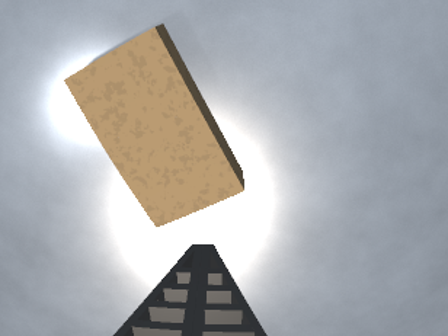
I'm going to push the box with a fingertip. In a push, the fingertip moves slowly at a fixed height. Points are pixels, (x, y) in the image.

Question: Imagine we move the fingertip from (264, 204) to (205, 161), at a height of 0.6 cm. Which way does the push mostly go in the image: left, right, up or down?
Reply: left

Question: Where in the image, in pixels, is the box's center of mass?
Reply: (158, 129)

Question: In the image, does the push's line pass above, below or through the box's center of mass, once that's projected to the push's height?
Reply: Through it

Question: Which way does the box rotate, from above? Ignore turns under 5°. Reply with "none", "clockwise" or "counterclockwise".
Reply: none
